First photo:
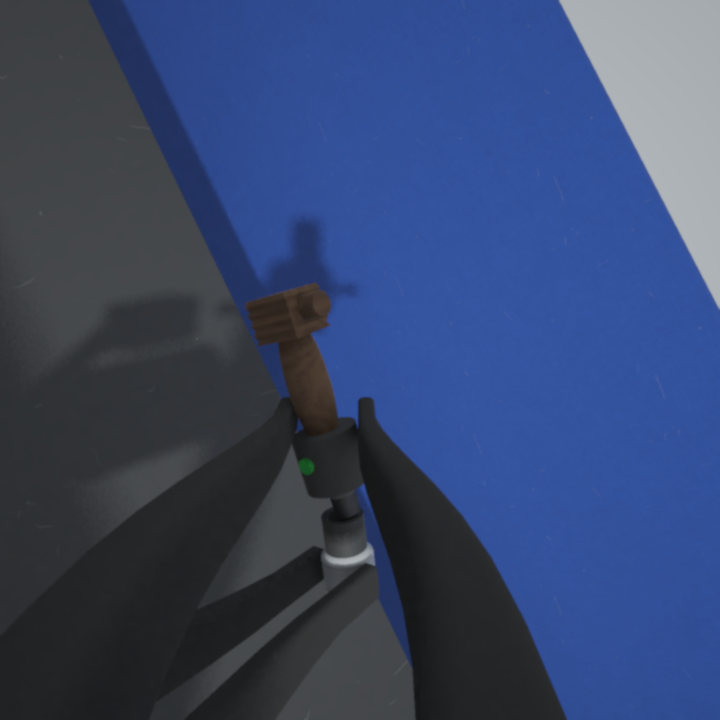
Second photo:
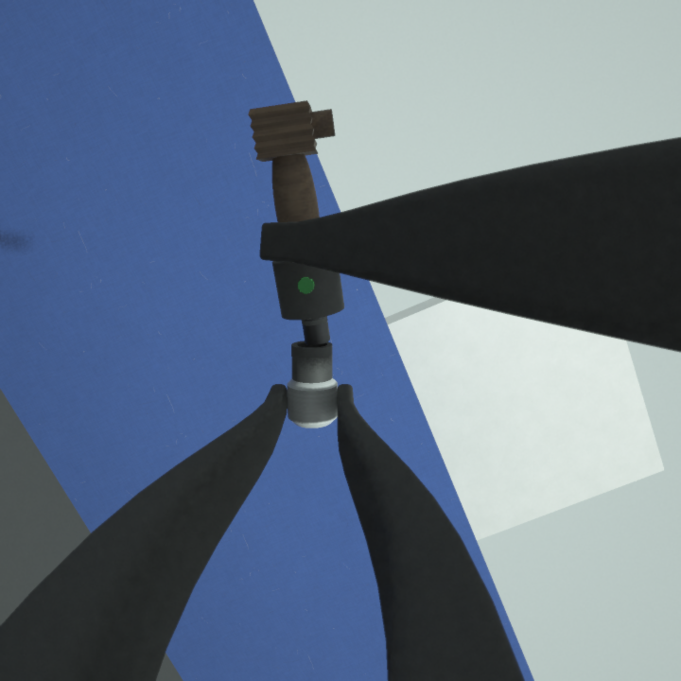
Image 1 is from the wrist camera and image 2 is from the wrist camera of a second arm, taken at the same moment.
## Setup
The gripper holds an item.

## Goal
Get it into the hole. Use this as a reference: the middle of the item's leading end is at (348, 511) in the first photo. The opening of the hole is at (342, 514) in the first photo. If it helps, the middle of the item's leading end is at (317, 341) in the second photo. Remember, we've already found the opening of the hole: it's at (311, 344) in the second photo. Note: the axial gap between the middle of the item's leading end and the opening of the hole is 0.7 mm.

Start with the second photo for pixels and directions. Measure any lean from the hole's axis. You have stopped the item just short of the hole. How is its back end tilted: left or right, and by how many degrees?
Left, 8°

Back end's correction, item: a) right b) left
a

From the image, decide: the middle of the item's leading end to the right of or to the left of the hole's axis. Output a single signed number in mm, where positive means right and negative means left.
1.8

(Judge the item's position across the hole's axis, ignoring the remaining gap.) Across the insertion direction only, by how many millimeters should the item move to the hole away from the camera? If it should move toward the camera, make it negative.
-0.7 mm

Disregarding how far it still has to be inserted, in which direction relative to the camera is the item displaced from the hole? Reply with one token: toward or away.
away

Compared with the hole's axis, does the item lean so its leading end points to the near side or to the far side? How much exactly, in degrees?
5° to the far side

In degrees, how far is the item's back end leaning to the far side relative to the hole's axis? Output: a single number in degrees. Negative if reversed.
-5
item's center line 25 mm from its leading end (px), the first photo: (323, 430)
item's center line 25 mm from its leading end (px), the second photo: (304, 257)
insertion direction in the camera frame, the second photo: [0.00, 0.98, 0.20]
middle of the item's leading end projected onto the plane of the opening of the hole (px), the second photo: (317, 343)
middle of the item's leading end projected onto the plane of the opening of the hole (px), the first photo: (348, 514)

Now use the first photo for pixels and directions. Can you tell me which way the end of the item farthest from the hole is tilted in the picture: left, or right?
Left

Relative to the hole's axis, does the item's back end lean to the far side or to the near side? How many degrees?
2° to the far side

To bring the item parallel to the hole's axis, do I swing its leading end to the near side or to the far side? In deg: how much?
2° to the far side
